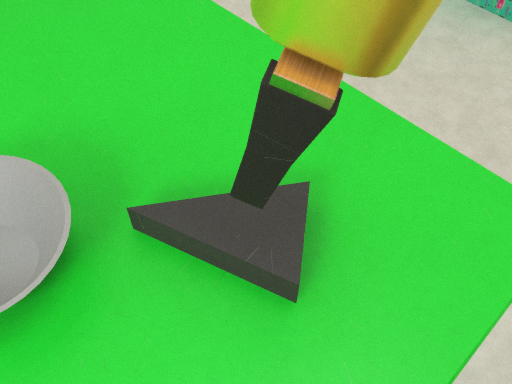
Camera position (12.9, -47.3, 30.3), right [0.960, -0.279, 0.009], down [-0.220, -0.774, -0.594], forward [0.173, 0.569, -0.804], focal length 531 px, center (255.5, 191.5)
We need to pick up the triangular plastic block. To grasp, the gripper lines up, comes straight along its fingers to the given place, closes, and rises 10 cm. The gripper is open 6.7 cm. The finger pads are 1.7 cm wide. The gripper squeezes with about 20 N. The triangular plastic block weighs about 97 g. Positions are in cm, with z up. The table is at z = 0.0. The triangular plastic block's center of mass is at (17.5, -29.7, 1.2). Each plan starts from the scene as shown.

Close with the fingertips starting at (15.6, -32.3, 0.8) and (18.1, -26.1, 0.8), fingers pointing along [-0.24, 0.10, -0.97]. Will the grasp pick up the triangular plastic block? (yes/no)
yes

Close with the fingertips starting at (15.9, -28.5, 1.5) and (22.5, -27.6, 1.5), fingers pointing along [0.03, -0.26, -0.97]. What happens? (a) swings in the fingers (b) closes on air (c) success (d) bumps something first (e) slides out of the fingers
d
